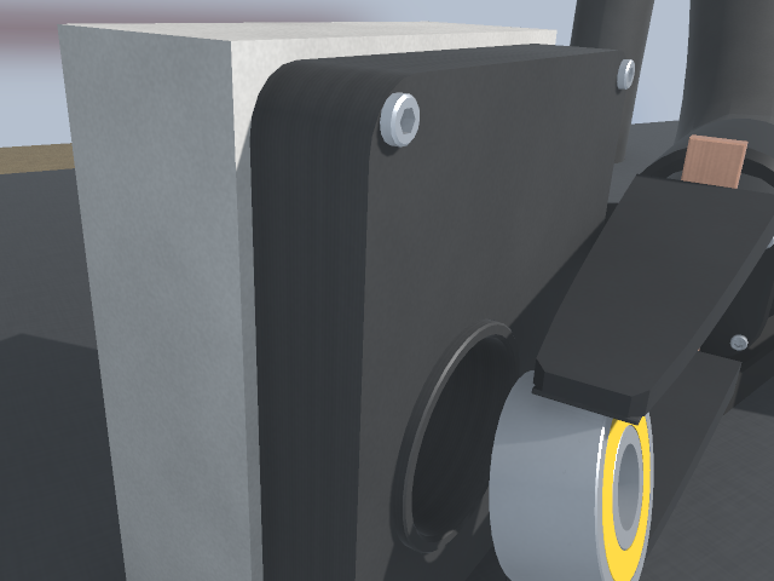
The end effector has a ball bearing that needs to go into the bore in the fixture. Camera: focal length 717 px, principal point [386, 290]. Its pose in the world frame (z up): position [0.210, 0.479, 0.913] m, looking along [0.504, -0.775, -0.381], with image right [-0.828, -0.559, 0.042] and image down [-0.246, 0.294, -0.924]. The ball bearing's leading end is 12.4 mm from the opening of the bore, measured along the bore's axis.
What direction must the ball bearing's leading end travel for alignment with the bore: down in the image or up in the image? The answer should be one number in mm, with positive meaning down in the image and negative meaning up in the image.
-1.9
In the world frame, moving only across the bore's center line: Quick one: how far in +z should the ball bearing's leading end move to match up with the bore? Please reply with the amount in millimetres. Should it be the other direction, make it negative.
4.4
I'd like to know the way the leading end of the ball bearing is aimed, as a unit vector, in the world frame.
[0.97, 0.06, -0.25]
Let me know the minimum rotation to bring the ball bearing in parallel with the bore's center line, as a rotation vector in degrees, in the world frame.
[0, -15, -3]
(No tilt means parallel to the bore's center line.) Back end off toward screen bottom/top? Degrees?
Toward screen top, 14°
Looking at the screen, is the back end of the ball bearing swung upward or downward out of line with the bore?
upward
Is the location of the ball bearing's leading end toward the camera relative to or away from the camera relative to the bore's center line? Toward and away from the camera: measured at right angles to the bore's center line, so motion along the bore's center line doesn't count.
away
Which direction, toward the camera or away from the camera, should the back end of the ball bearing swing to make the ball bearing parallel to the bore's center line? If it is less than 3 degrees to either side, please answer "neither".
away
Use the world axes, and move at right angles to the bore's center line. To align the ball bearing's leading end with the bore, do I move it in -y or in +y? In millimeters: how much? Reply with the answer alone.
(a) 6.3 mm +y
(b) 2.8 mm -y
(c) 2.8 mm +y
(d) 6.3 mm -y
c
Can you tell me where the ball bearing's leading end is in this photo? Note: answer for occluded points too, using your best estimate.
[532, 474]
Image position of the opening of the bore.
[469, 437]
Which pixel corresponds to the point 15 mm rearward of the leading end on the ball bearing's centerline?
[613, 484]
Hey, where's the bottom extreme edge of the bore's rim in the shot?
[432, 538]
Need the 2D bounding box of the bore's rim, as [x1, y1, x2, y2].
[414, 338, 513, 538]
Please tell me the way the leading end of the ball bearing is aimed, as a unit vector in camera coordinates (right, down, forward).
[-0.84, 0.01, 0.54]
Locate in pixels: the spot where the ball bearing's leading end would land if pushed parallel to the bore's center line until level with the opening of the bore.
[473, 450]
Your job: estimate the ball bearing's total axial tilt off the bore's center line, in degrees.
15 degrees
